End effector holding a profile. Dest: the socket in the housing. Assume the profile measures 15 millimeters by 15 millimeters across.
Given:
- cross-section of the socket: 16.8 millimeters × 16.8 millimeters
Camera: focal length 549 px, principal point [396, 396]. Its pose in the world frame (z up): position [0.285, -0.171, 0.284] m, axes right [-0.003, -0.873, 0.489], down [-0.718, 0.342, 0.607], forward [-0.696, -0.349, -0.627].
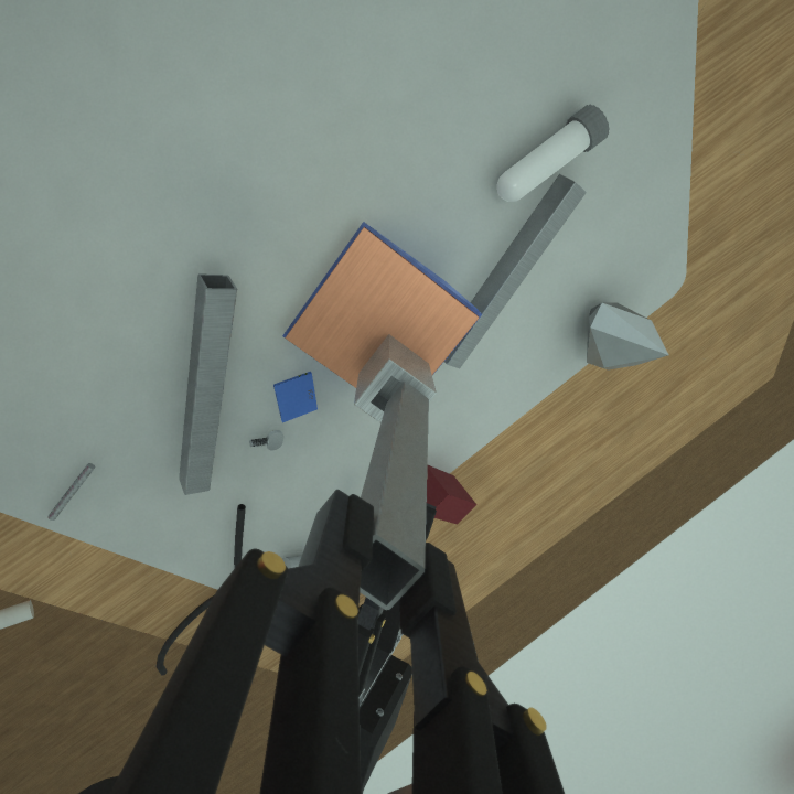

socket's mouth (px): [395, 399]
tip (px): [407, 402]
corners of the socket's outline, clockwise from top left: [391, 375], [419, 395], [398, 422], [370, 402]
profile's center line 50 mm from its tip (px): [401, 440]
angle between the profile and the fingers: 6 deg
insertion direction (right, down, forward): [-0.02, -0.33, 0.94]
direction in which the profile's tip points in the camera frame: [0.06, -0.28, 0.96]
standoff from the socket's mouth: 2.9 mm
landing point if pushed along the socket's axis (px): [407, 400]
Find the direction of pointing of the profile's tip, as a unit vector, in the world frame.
[-0.46, -0.49, -0.74]
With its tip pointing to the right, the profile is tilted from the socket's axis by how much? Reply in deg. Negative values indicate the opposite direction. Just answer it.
4
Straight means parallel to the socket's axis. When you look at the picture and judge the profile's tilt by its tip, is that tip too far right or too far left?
The tip is too far right.
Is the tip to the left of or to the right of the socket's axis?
right
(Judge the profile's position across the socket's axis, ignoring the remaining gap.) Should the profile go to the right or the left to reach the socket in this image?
The left
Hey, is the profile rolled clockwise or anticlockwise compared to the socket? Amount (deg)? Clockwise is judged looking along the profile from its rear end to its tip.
0 deg
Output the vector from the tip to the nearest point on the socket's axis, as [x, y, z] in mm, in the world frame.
[0.6, 5.0, -3.0]
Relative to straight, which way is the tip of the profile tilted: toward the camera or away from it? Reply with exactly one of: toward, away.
away
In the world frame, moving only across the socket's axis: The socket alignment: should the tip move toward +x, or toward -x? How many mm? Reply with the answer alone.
+x, 0.6 mm
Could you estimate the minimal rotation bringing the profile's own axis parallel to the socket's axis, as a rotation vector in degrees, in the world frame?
[4, -4, 0]
